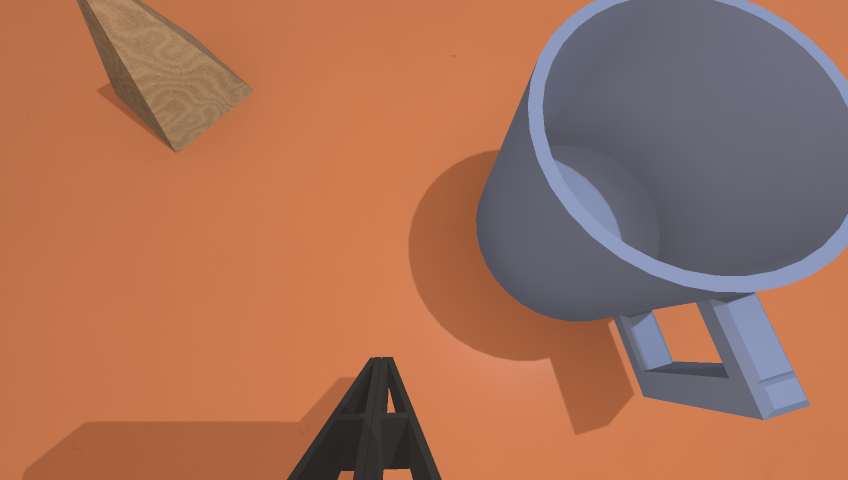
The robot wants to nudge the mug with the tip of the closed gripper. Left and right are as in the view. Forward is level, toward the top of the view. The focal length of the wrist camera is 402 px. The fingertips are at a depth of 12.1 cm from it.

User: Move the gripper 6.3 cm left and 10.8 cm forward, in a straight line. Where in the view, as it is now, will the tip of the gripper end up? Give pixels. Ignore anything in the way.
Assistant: [220, 63]

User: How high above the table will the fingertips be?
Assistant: 3.9 cm

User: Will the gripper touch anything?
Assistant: No.
